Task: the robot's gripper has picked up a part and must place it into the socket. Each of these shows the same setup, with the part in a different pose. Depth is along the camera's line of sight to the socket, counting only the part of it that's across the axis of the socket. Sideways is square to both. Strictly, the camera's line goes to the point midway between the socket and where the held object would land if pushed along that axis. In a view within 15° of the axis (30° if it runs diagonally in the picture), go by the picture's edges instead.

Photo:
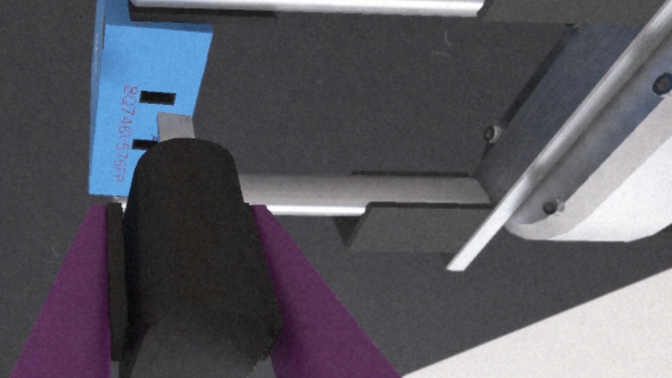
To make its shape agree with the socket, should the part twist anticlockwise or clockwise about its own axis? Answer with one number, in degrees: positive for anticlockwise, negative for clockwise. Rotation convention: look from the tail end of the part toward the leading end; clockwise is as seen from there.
+2
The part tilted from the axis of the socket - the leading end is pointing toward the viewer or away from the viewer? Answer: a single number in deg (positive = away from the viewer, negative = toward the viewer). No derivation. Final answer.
0
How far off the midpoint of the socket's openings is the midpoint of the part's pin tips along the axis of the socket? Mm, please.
18 mm

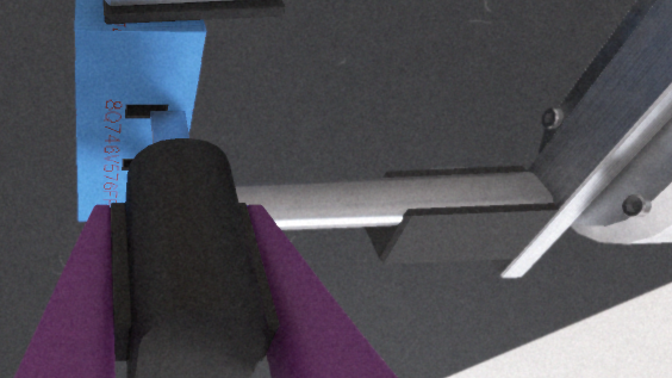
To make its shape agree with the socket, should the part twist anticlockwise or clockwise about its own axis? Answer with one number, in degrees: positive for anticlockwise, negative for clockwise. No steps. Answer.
0
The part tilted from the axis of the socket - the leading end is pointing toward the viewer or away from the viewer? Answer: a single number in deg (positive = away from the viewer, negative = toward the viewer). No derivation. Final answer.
0
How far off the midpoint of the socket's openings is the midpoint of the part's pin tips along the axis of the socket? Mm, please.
0 mm

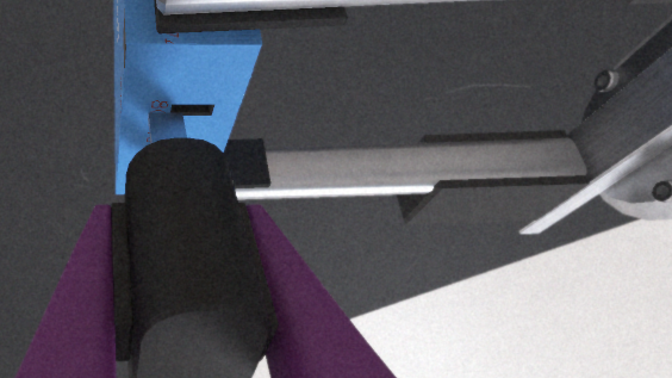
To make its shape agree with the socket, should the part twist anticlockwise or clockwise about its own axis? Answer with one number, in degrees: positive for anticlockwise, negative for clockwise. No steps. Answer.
0
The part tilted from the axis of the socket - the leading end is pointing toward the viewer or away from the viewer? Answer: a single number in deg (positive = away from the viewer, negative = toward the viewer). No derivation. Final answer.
+16
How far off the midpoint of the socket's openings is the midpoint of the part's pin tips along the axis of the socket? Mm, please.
2 mm

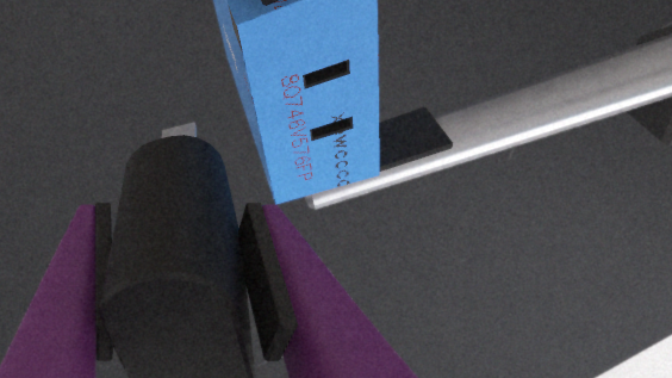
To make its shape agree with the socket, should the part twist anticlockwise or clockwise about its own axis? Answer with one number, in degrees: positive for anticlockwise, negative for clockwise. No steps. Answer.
+3
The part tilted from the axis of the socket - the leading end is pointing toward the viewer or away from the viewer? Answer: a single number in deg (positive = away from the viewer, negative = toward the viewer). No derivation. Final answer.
+11
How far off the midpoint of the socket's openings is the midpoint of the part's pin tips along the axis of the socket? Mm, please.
3 mm
